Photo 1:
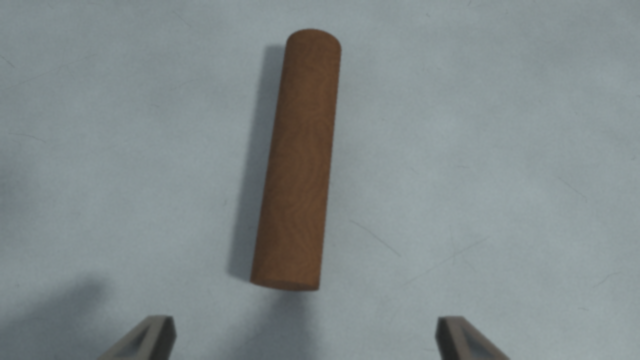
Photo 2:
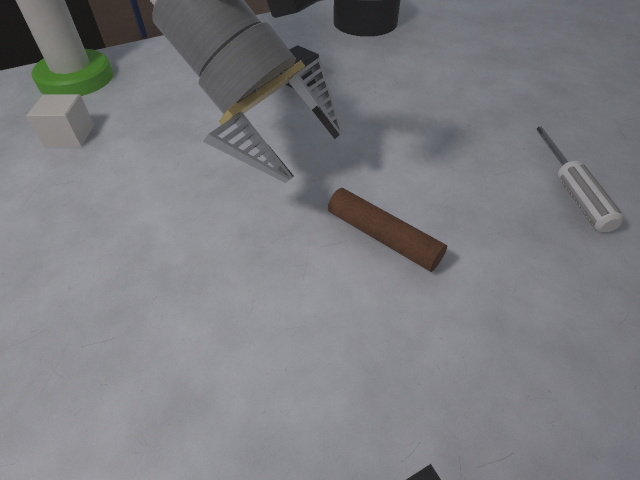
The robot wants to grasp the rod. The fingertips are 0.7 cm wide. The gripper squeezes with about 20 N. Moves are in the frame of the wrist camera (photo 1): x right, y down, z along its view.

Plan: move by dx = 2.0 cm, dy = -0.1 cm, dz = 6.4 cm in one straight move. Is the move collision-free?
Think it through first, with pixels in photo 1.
Path of the gripper's tip: [306, 325] to [362, 268]
Height above the table: 6.0 cm to 0.1 cm
After 4.6 cm, a finger hits the rod at [255, 279].
Answer: No.
